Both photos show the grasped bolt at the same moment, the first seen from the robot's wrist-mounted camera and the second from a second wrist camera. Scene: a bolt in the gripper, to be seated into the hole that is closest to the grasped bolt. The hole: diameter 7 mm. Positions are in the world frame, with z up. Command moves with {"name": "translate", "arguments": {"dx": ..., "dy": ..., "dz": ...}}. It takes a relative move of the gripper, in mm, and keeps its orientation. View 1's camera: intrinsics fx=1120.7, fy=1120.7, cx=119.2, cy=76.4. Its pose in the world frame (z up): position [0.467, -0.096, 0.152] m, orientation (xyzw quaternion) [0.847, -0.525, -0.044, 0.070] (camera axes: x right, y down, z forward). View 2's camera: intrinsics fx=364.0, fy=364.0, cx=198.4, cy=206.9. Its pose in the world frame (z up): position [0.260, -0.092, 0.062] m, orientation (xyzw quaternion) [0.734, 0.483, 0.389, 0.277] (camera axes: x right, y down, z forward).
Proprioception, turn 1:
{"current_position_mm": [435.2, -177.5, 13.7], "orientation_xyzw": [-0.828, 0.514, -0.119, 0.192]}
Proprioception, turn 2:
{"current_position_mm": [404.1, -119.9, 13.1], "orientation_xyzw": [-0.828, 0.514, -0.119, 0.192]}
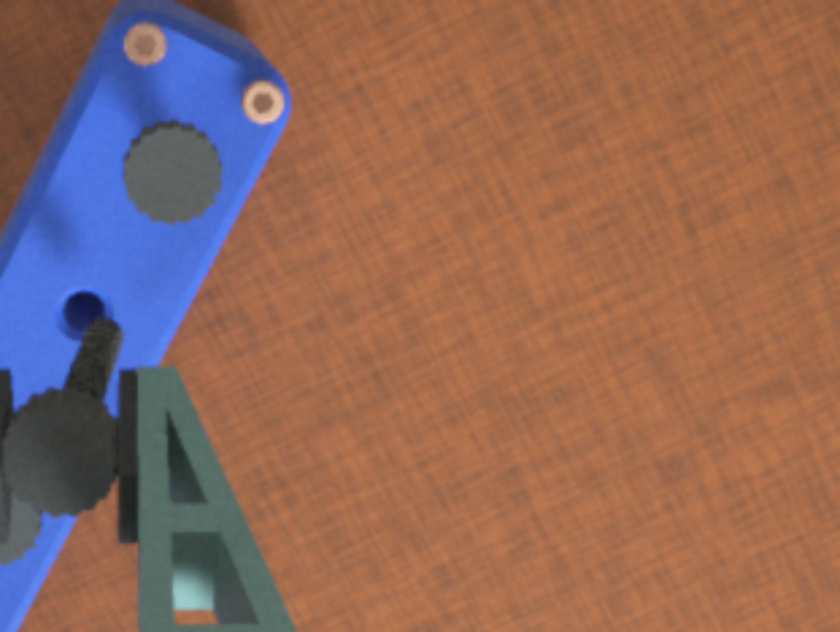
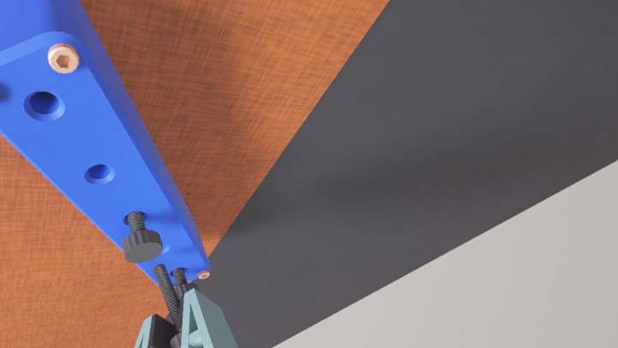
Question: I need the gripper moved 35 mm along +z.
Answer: {"name": "translate", "arguments": {"dx": 0.0, "dy": 0.0, "dz": 35.0}}
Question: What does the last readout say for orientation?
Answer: [-0.828, 0.514, -0.119, 0.192]
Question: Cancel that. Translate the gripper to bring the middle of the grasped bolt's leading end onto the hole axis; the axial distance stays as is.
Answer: {"name": "translate", "arguments": {"dx": -1.2, "dy": 3.2, "dz": 0.0}}
